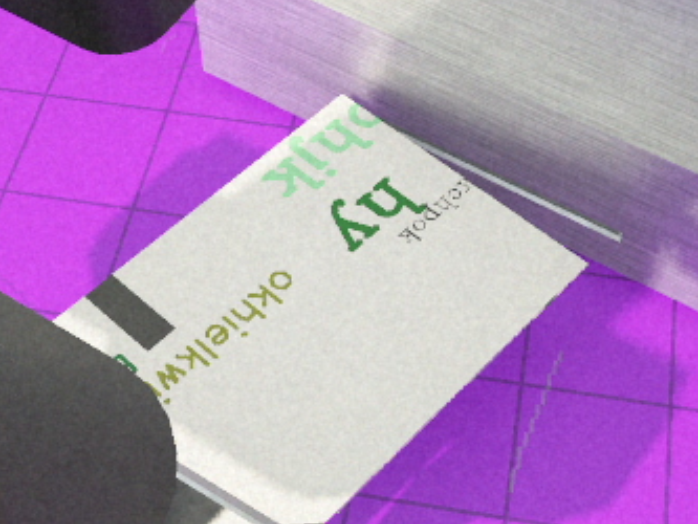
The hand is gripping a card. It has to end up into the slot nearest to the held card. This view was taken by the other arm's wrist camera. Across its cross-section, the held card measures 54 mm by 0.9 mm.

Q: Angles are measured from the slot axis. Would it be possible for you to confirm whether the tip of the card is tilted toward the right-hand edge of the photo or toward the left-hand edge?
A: It is tilted toward the right-hand edge.
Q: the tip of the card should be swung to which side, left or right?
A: left
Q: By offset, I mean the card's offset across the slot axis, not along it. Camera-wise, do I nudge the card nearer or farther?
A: farther
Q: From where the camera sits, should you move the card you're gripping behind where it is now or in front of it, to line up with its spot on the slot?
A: Behind
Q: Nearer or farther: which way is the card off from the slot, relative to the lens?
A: Nearer
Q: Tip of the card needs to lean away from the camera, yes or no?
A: Yes
